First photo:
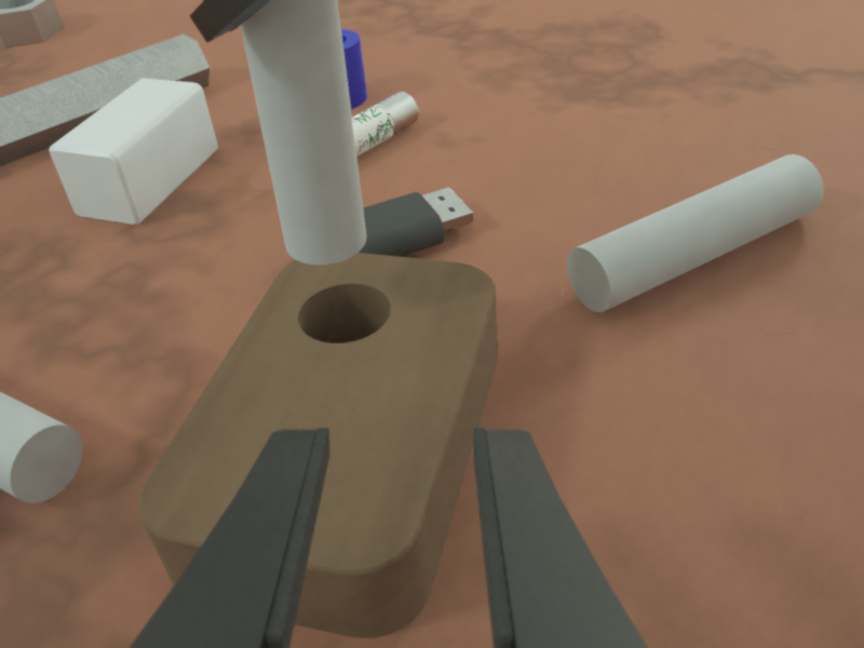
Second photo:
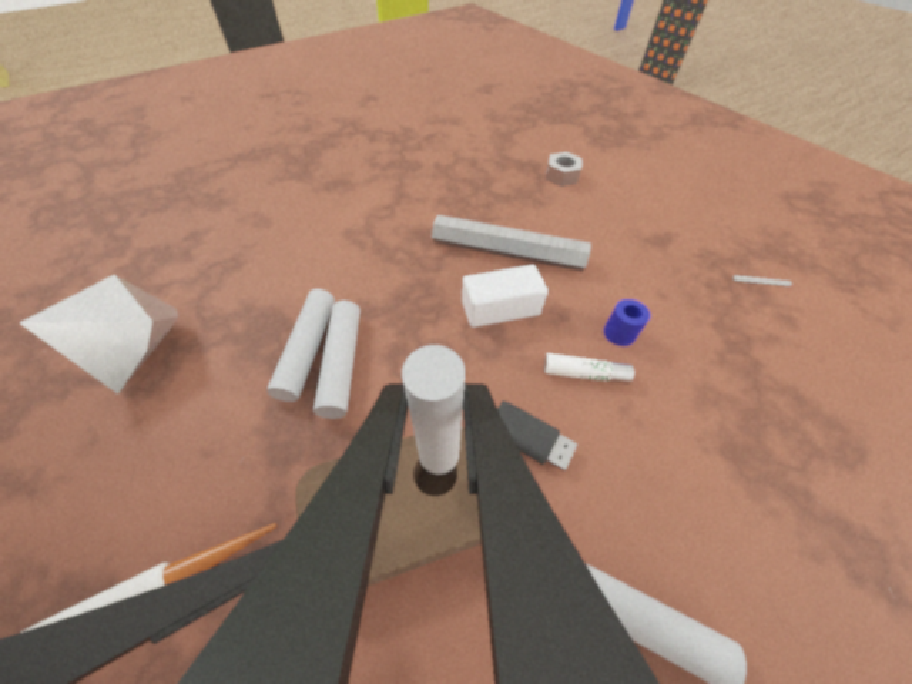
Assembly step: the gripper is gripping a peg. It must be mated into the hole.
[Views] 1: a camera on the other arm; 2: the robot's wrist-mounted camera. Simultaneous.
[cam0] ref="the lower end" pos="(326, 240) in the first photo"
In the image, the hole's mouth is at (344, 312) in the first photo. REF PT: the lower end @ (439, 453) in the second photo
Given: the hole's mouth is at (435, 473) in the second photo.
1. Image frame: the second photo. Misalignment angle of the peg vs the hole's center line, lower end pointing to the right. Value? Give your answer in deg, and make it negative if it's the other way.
0
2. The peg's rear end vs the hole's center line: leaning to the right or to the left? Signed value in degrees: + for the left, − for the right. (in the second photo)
0
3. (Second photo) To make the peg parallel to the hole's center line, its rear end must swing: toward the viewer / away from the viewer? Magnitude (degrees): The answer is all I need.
away, 2 degrees
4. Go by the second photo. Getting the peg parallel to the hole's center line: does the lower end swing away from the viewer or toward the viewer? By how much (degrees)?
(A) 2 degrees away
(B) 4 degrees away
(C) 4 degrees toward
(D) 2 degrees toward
D
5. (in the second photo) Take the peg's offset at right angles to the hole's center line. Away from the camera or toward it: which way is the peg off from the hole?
away
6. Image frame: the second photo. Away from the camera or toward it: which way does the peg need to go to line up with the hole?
toward
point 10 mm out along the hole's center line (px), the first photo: (337, 272)
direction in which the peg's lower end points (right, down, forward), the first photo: [0.05, 0.75, 0.66]
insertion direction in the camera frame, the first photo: [0.08, 0.76, 0.65]
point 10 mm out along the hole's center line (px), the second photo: (434, 465)
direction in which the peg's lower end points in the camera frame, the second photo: [0.00, 0.57, 0.82]
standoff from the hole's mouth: 15 mm
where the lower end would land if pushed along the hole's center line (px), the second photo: (439, 465)
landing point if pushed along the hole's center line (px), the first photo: (337, 302)
